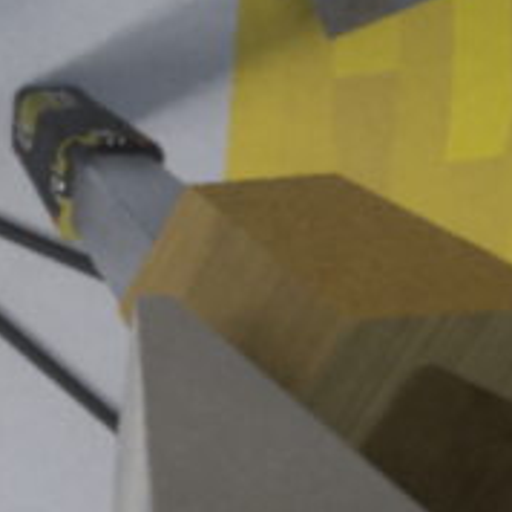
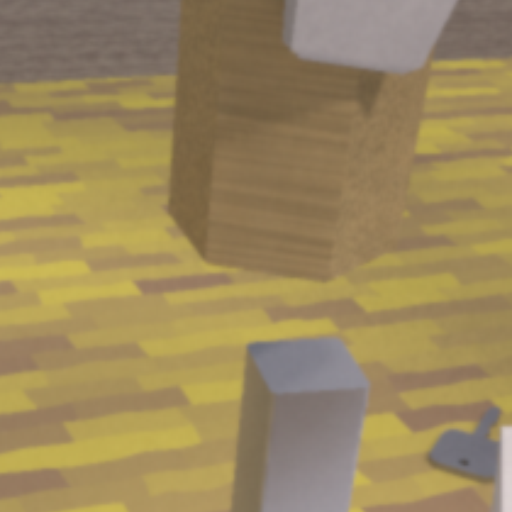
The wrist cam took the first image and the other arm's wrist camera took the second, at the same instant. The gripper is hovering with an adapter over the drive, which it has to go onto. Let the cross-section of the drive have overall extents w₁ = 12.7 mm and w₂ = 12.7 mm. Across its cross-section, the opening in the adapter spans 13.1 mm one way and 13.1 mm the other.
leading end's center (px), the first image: (256, 297)
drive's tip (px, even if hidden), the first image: (209, 303)
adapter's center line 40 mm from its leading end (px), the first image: (421, 465)
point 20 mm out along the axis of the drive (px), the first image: (258, 358)
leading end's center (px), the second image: (281, 232)
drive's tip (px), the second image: (307, 364)
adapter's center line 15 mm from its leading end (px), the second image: (297, 100)
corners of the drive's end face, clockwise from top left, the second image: (244, 342), (339, 337), (372, 387), (272, 393)
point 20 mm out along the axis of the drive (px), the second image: (327, 210)
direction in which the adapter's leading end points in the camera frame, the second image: [-0.08, 0.79, 0.61]
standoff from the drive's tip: 17.6 mm
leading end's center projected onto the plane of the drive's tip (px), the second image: (266, 367)
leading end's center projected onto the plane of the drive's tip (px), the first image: (213, 256)
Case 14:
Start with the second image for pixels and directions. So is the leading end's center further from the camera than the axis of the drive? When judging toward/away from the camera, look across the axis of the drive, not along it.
no
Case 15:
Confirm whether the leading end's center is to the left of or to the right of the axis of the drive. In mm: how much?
left, 5.0 mm
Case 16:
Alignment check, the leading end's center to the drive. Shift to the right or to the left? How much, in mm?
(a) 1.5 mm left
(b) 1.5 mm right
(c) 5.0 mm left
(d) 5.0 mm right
d
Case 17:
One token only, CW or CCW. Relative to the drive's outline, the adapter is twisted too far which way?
CW
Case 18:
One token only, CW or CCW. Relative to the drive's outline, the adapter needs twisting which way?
CCW
